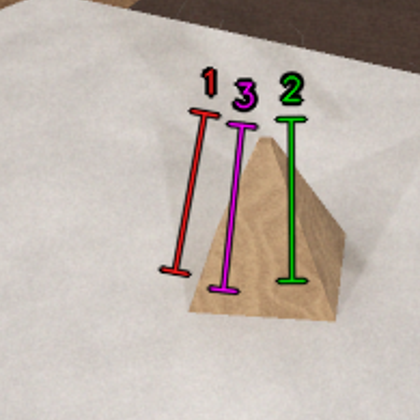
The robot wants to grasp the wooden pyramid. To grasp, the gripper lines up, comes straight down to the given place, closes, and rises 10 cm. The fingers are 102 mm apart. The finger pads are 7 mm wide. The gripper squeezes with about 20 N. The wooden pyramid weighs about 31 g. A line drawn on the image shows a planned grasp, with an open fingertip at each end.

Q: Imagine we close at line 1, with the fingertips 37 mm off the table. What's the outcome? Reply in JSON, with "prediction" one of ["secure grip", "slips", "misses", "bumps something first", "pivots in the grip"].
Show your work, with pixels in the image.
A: Open fingertips: (175, 271) and (204, 113)
Way in: clear.
Between the pads: nothing. They close 12 mm to the side of it.
Answer: {"prediction": "misses"}
